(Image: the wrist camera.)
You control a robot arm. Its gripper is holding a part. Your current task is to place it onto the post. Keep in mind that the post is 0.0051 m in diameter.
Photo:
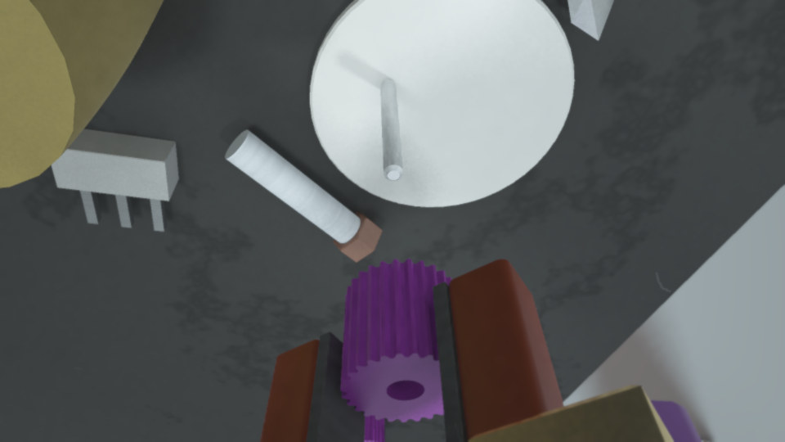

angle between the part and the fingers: 3°
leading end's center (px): (401, 297)
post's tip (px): (393, 175)
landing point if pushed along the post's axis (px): (392, 167)
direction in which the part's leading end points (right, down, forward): [-0.02, -0.67, 0.74]
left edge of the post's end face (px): (387, 175)
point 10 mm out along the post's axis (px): (395, 200)

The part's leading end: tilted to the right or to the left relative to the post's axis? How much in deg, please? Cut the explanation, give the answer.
right, 1°

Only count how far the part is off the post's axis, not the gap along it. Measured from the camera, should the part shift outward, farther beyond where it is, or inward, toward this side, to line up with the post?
Outward

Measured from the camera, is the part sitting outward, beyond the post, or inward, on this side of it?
Inward
